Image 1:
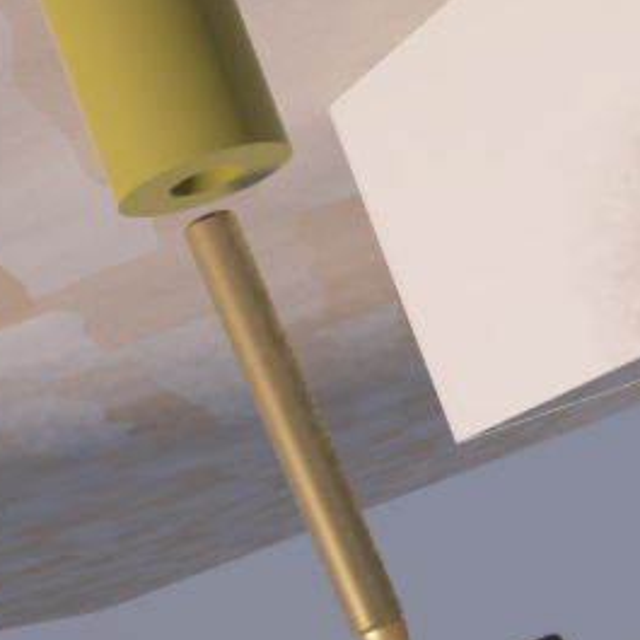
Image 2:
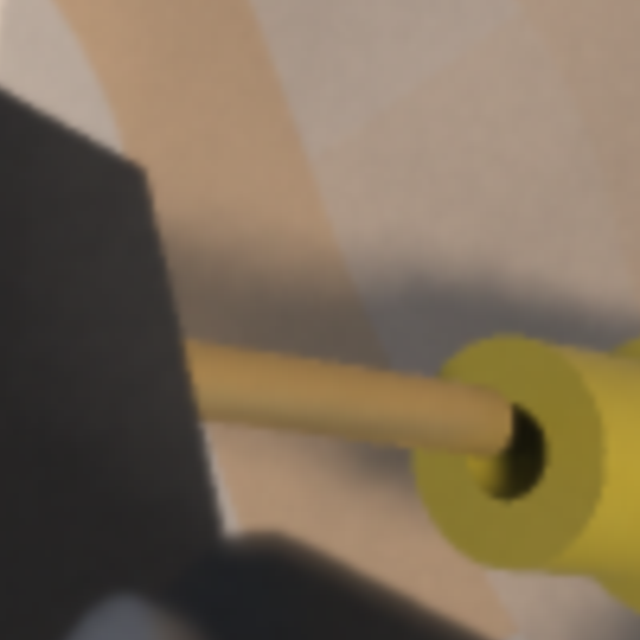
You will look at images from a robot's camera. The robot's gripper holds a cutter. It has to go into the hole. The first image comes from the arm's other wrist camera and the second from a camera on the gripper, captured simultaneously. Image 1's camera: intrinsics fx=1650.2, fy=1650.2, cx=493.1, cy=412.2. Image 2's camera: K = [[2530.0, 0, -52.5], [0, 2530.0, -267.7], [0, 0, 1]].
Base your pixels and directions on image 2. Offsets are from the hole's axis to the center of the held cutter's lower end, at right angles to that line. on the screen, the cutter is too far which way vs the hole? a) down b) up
b
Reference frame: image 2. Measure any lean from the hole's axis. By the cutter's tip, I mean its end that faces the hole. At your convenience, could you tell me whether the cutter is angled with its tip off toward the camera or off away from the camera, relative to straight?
Toward
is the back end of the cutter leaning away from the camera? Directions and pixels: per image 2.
yes
